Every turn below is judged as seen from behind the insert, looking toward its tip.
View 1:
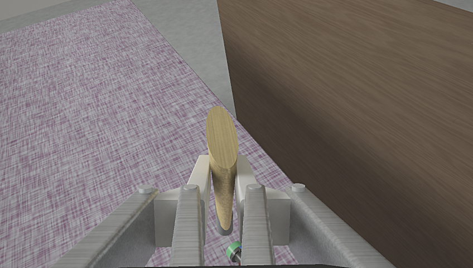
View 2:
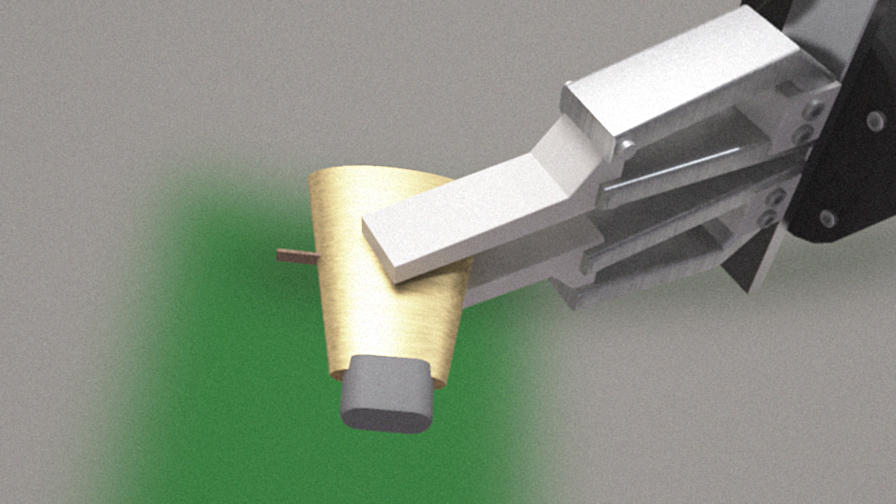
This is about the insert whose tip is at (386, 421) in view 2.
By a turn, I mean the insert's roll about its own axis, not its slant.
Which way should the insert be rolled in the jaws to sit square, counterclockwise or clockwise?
clockwise
